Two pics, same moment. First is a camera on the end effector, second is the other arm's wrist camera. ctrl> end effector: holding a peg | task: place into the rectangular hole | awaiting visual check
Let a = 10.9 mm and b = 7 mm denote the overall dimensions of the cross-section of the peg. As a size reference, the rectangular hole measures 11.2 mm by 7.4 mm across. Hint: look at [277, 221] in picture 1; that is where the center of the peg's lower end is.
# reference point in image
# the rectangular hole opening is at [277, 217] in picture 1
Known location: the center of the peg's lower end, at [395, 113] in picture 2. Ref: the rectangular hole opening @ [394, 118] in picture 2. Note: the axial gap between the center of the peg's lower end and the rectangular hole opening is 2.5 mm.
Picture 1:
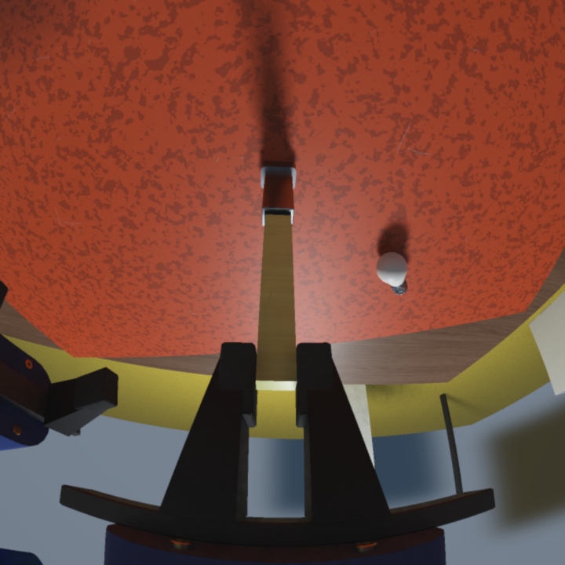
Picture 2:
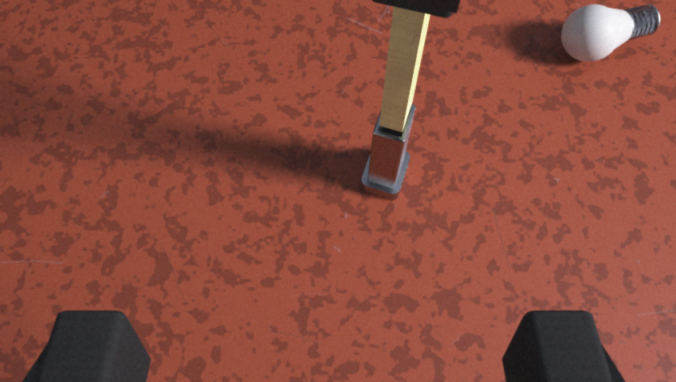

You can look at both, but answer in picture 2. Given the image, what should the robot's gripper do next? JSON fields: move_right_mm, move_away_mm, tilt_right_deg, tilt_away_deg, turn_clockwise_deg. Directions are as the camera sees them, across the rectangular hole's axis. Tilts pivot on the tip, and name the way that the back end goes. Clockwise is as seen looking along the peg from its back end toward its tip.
{"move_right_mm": -0.1, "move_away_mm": -0.2, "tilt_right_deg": 0, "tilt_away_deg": 0, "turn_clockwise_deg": 0}
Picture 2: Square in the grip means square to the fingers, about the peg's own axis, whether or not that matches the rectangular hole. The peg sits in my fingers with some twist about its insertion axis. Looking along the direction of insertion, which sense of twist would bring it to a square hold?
Counterclockwise
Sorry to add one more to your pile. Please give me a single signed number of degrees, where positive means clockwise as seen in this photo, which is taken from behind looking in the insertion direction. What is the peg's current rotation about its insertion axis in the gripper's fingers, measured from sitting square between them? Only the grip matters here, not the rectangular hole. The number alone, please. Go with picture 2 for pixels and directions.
3
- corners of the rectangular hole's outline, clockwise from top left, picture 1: [264, 210], [291, 211], [290, 225], [264, 224]
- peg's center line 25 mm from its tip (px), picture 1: [277, 264]
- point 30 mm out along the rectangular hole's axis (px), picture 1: [276, 269]
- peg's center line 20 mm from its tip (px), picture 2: [402, 73]
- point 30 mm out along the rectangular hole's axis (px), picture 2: [405, 56]
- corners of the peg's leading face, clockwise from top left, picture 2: [389, 95], [412, 102], [402, 132], [379, 125]
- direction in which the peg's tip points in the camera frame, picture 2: [0.00, 0.41, 0.91]
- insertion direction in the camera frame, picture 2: [-0.01, 0.41, 0.91]
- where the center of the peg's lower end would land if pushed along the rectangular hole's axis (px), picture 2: [395, 118]
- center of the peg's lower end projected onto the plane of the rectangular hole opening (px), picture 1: [277, 218]
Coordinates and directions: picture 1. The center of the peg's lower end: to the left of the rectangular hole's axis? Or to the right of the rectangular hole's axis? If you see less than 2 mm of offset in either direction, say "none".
none
